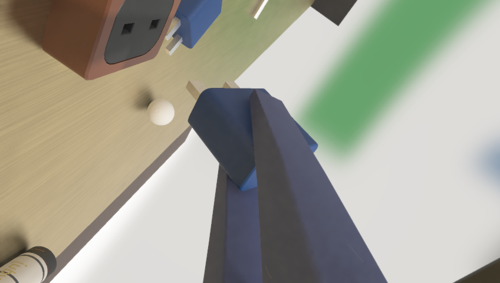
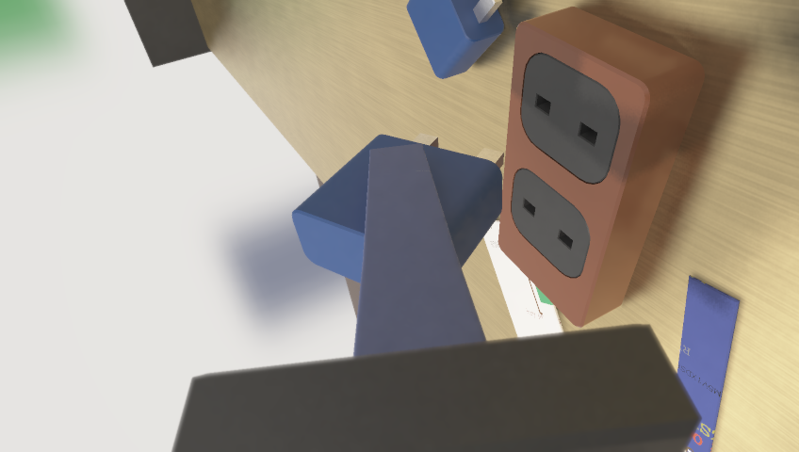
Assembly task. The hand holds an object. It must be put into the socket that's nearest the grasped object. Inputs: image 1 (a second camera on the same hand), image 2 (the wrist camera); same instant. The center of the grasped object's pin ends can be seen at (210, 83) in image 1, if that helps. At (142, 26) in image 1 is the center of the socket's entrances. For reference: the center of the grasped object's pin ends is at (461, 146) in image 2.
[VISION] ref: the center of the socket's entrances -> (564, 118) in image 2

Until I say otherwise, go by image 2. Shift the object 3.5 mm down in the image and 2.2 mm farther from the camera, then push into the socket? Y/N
No. Swing the object's tail end 19° up in the image and 23° farther from the camera, pivoting on its tip. Turn it 3° clockwise, as seen from its tail end. Then make that move, and slide it straight in.

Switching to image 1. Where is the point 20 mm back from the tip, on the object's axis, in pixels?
(235, 111)

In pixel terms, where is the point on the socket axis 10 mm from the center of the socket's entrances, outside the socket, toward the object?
(160, 39)

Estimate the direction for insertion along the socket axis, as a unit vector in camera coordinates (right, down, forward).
[-0.82, -0.57, -0.03]

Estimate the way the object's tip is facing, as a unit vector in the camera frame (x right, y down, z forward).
[-0.59, -0.70, 0.40]

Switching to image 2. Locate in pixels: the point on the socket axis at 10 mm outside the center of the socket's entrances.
(540, 128)

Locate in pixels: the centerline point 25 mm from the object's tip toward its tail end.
(419, 193)

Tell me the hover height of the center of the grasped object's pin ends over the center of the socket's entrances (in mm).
40.0

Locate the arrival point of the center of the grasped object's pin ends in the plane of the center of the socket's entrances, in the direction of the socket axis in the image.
(564, 107)

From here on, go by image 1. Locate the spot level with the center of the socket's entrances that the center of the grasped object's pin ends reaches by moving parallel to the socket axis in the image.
(139, 34)
